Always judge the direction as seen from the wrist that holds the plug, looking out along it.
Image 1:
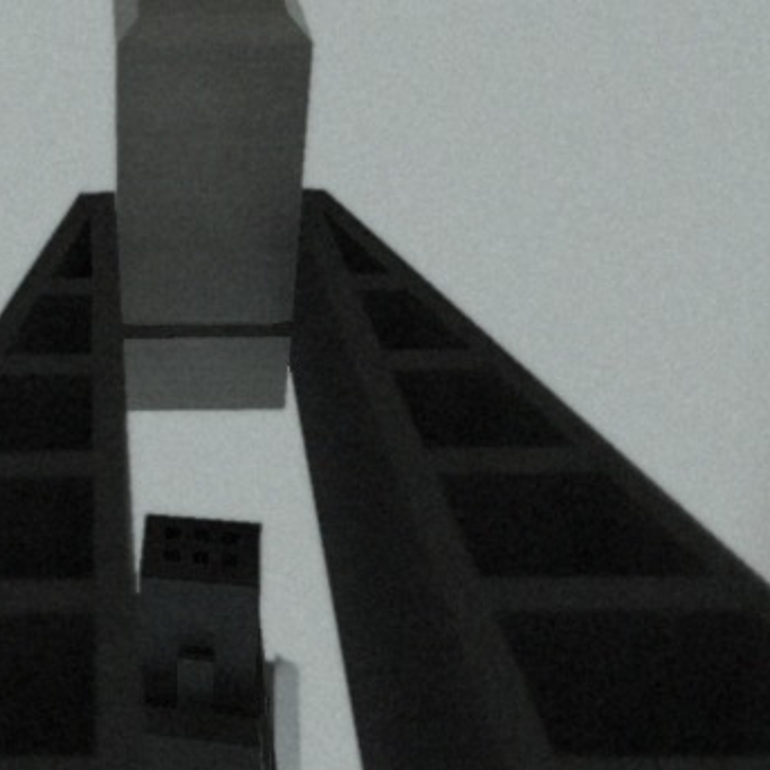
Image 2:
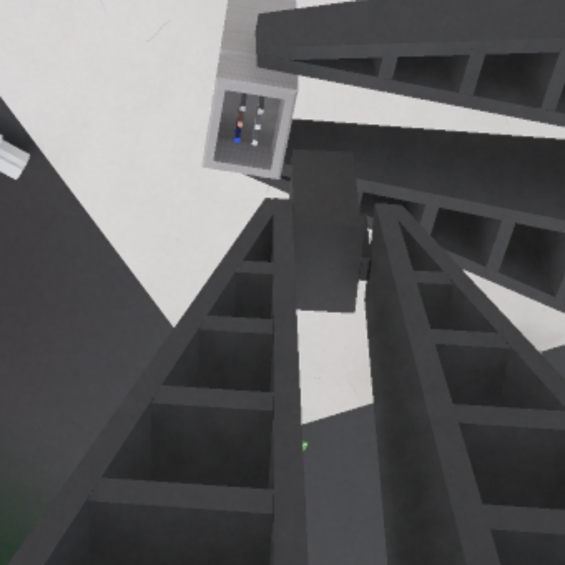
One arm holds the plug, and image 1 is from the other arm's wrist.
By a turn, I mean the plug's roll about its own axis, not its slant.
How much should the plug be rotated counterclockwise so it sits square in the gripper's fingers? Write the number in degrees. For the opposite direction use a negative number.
0.0
